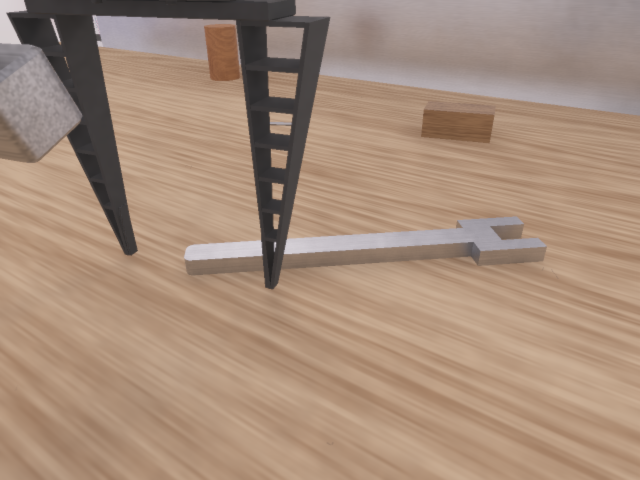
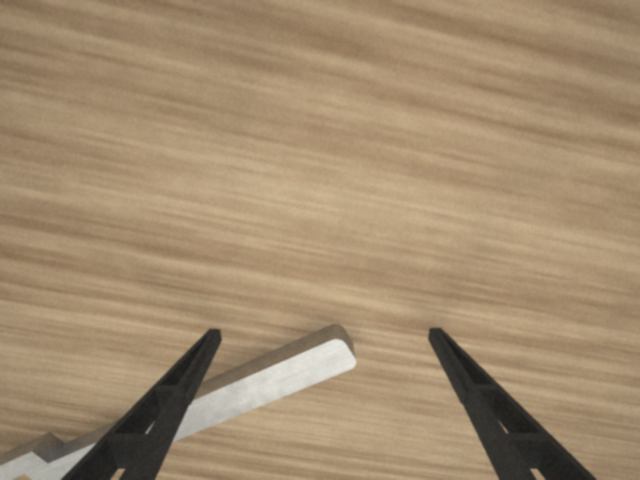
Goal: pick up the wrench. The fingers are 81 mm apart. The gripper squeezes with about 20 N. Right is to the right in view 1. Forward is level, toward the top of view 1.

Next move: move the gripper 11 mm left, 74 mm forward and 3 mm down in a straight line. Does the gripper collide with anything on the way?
Yes.
